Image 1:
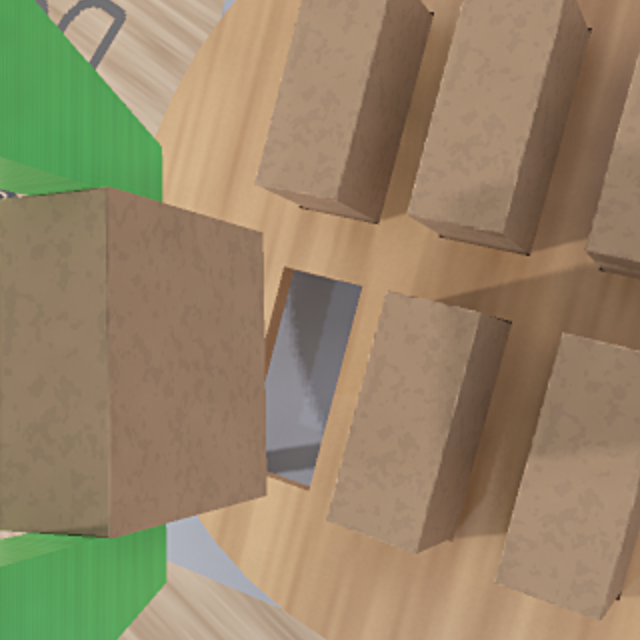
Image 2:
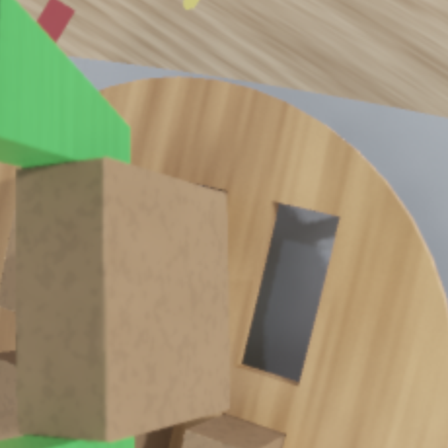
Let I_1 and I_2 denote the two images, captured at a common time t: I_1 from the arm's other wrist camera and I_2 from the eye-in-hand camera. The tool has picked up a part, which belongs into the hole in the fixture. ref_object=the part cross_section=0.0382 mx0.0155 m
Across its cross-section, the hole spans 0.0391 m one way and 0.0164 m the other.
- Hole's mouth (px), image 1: (296, 377)
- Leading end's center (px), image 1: (218, 364)
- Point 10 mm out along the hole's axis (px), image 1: (273, 375)
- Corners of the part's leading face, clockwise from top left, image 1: (171, 240), (263, 232), (267, 495), (174, 491)
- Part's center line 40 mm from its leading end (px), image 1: (54, 362)
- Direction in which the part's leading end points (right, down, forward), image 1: [0.44, 0.03, 0.90]
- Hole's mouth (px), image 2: (285, 293)
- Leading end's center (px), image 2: (190, 302)
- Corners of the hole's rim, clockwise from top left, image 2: (272, 200), (340, 216), (298, 386), (233, 366)
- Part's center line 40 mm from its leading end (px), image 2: (61, 300)
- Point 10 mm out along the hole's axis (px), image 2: (270, 294)
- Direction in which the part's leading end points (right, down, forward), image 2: [0.44, 0.03, 0.90]
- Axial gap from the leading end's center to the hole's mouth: 39.8 mm
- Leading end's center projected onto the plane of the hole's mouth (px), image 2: (266, 296)
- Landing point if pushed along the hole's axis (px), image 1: (319, 373)

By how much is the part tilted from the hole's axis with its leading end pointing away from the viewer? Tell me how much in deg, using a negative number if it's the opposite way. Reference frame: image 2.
-1

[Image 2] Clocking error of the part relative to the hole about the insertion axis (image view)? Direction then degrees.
CCW 16 deg

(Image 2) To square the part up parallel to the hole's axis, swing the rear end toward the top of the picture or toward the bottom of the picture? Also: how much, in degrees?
Down, 2°

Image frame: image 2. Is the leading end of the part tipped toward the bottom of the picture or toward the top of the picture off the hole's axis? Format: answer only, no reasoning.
Down

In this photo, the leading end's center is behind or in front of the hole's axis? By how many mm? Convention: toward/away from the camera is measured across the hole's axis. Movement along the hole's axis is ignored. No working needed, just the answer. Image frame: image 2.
Behind, 4.8 mm

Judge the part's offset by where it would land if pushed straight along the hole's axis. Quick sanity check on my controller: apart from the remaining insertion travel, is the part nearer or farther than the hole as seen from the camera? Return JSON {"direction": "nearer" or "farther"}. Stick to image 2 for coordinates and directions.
{"direction": "farther"}
